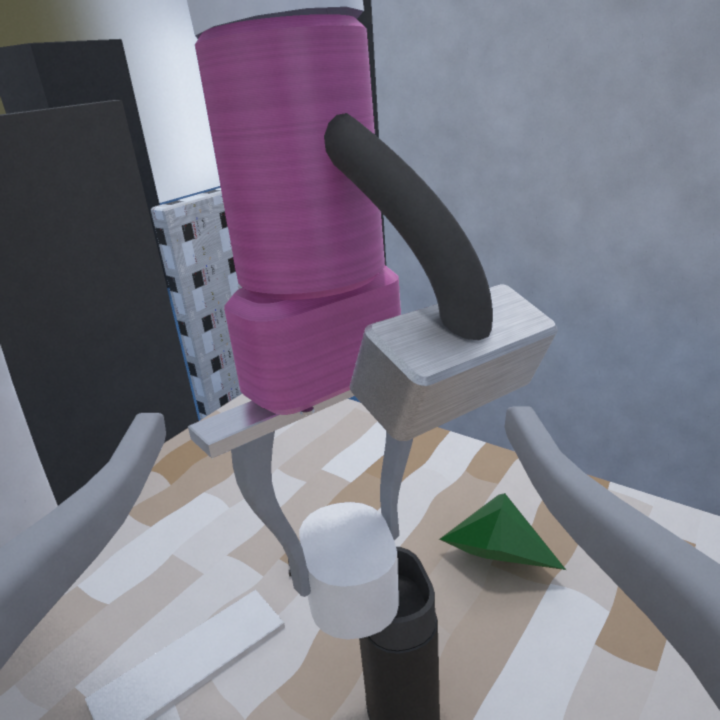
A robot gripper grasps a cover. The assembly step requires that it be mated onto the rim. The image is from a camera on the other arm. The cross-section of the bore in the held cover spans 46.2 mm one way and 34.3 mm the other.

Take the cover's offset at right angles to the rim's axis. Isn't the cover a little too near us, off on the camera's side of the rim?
Yes
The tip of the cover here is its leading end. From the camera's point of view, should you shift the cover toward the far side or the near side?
The far side
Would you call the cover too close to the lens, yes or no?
Yes
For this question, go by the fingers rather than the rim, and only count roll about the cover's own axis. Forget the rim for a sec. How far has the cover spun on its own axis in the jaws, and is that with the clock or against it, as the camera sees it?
24 degrees with the clock
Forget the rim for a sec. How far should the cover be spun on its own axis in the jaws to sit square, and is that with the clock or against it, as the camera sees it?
24 degrees against the clock
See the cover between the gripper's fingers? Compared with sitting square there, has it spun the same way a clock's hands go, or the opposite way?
It has spun the same way as a clock's hands, by 24°.
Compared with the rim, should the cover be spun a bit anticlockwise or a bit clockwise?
anticlockwise
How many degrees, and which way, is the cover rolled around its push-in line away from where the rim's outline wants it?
2° clockwise.
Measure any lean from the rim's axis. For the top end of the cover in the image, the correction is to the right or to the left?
left
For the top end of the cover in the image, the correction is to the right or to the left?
left
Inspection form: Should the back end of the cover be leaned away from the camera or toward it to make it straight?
The back end should be leaned 2° toward the camera.
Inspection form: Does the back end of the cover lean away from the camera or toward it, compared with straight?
The back end leans 2° away from the camera.
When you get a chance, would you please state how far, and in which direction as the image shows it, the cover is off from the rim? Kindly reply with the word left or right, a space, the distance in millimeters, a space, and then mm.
left 20 mm
